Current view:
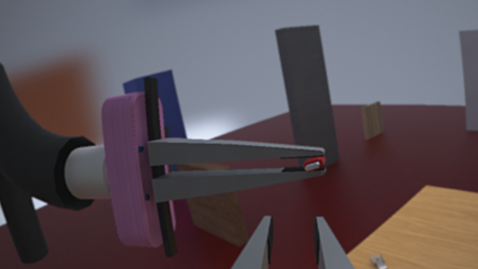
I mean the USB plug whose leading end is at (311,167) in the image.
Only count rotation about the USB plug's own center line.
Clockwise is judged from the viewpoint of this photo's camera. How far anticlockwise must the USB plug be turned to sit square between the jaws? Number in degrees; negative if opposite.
-14

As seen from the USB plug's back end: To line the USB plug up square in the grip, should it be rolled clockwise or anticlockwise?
Anticlockwise

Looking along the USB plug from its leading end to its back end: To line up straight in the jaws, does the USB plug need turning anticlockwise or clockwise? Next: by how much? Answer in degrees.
Clockwise, 14 deg
